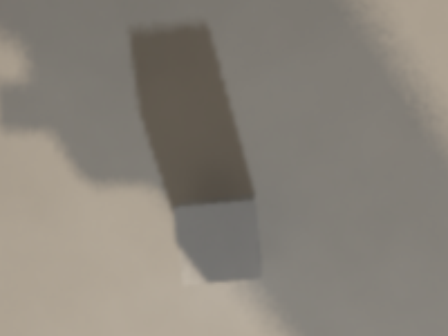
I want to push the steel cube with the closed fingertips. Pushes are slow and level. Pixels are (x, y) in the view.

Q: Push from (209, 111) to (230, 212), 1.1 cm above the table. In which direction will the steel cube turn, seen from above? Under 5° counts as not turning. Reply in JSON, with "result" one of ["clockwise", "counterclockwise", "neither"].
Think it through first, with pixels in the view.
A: In the view, it goes mostly down.
The center of mass is at (220, 237).
The push's line passes right of the center of mass.
Pushing down, right of the center of mass, turns it clockwise.
Answer: {"result": "clockwise"}
